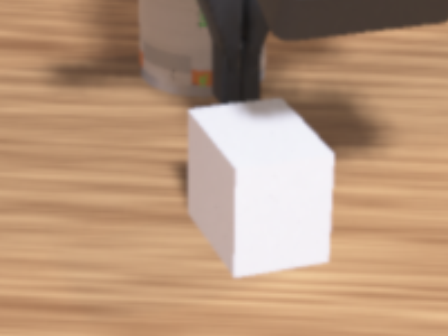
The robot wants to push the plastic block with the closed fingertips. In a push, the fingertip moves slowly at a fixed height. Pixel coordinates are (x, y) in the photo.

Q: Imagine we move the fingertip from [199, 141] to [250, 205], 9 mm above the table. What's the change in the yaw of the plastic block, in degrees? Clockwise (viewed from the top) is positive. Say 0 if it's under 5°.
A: 0
